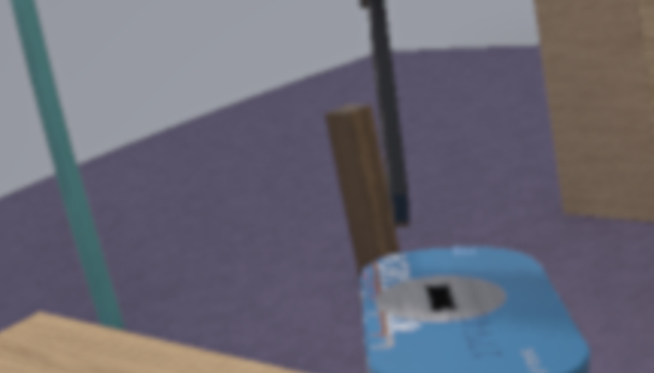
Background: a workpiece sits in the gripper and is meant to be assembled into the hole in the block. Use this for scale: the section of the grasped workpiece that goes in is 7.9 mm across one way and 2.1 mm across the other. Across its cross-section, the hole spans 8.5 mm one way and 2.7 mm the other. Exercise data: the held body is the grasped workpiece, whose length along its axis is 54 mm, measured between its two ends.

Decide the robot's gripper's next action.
Swing the workpiece's rear end 5° to the right and 30° nearer to the camera, pivoting on its tip. Shift the workpiece 0.0041 m to the right and 0.0248 m nearer to the camera. Then guide it straight in.
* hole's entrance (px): (440,297)
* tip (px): (401,225)
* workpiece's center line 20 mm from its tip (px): (384,79)
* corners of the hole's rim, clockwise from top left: (424,285), (448,284), (457,310), (431,312)
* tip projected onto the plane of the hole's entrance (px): (402,233)
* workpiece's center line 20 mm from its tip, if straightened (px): (395,69)
